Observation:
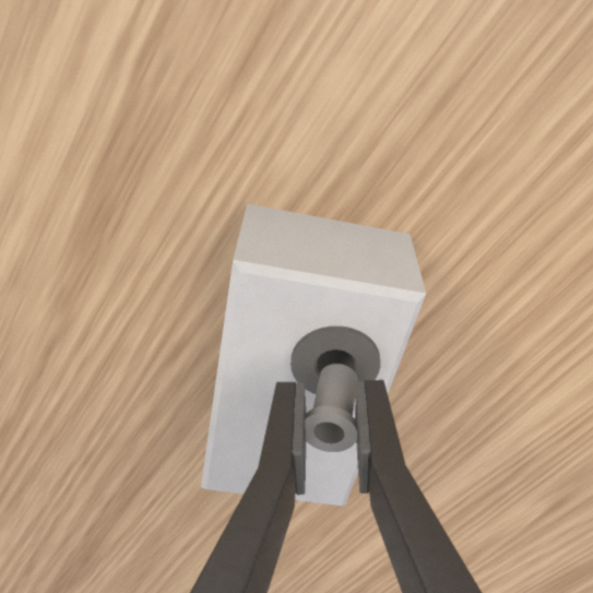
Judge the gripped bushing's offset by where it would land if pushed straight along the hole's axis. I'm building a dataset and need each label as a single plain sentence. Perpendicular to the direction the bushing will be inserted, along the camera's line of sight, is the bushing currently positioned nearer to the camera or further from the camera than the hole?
It is positioned further from the camera.
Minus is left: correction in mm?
-1 mm
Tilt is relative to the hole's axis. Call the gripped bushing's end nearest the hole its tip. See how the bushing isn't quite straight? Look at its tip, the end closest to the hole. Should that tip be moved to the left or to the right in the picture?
Left
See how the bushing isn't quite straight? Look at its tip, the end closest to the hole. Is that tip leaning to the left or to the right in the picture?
Right
